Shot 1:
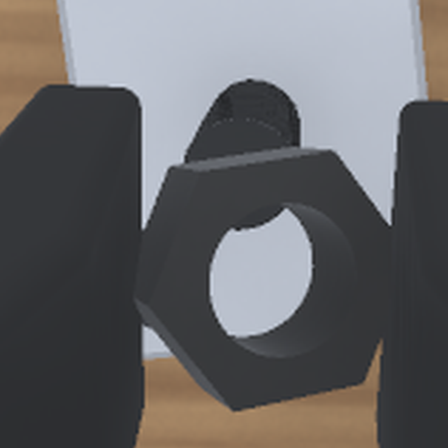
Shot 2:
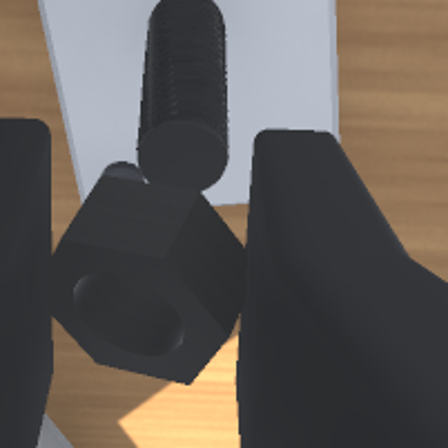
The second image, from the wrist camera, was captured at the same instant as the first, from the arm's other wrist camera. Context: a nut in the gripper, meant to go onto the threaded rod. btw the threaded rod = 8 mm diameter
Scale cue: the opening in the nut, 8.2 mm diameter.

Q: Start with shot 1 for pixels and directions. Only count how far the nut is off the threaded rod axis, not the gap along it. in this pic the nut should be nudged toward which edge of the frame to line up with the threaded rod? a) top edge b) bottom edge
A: a
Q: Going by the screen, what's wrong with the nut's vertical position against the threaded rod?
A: It's low
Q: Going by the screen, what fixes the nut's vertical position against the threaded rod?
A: Bring it higher
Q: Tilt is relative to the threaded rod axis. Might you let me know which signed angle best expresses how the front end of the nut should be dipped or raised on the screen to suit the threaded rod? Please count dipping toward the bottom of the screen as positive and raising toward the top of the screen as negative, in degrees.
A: -7°
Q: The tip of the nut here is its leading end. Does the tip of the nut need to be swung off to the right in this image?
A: Yes.
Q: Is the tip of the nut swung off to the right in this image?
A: No.
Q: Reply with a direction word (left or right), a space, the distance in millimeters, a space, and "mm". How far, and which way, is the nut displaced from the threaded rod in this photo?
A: right 1.0 mm
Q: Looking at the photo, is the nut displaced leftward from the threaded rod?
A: No
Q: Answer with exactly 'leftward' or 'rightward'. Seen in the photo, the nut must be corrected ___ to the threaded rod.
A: leftward
